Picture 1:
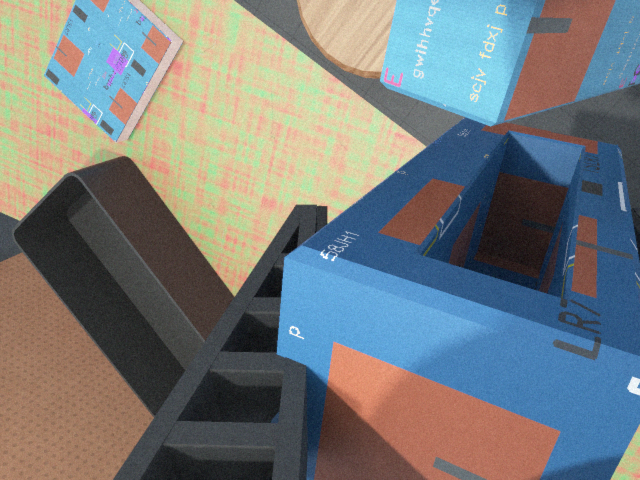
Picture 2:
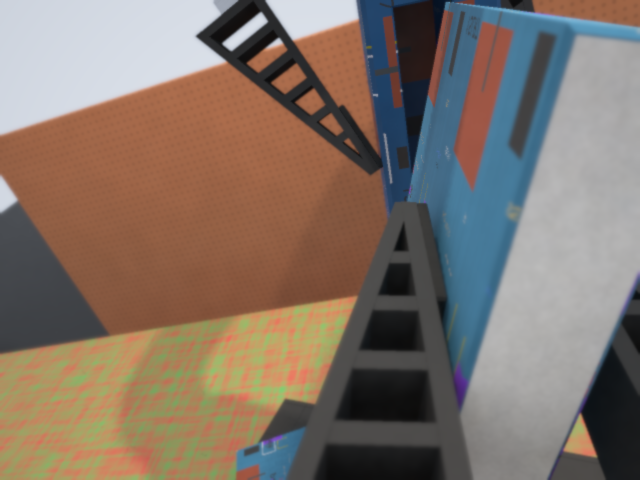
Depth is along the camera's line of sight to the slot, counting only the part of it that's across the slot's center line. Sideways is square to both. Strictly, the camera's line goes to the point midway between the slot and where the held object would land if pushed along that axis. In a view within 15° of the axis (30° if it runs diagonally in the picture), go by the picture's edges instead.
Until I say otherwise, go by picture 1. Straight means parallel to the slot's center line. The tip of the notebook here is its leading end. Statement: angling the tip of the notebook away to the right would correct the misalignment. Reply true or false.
true
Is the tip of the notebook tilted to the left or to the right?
The tip is tilted to the left.
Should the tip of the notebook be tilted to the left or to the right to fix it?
The tip should be tilted to the right.
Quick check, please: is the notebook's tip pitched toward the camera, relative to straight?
No
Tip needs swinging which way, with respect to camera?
Toward the camera.
